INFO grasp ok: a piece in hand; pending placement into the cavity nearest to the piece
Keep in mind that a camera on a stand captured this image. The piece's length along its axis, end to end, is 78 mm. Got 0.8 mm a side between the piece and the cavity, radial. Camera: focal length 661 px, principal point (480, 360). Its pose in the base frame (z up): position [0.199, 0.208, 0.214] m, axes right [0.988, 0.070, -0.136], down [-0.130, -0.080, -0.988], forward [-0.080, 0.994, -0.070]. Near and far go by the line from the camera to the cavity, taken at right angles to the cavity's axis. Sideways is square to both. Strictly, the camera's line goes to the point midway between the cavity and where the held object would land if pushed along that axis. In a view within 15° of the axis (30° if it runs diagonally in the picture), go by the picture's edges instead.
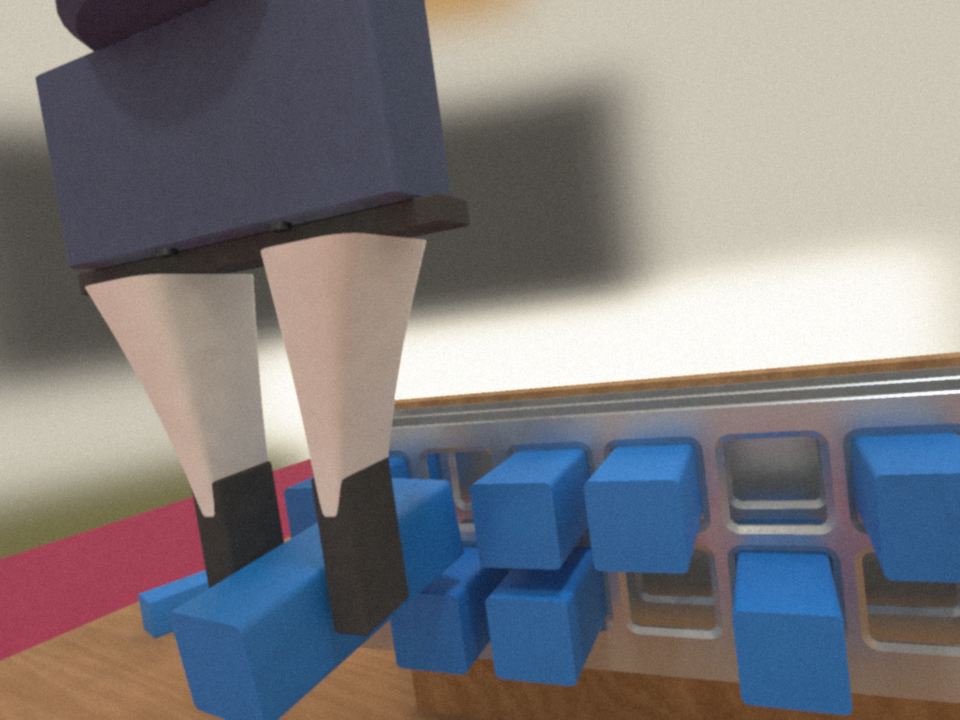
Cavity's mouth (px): (460, 489)
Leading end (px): (425, 516)
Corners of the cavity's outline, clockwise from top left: (422, 454), (489, 451), (500, 526), (432, 525)
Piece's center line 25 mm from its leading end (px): (373, 554)
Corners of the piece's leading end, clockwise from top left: (386, 478), (449, 480), (464, 556), (402, 549)
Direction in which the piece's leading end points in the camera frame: [0.51, -0.23, 0.83]
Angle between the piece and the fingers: 96°
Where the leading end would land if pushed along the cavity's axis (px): (462, 489)
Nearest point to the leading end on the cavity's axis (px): (423, 516)

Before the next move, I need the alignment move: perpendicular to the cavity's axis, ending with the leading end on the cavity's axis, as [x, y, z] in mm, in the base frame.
[-0.5, 0.2, 0.0]

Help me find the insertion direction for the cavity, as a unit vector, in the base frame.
[0.33, 0.94, 0.00]

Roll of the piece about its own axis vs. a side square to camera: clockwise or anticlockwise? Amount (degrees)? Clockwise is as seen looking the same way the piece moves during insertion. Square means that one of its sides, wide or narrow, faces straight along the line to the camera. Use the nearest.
Clockwise, 31°

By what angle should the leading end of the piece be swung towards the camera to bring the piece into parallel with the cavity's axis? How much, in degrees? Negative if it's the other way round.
-10

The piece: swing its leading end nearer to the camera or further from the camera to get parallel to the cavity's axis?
Further

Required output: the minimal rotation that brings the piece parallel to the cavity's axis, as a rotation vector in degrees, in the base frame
[-5, 2, 9]

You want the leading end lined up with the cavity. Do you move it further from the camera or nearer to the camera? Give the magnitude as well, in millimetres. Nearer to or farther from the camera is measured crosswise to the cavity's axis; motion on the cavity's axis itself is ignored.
Further, 0.5 mm

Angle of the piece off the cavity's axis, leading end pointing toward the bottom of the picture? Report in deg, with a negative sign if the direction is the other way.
-1
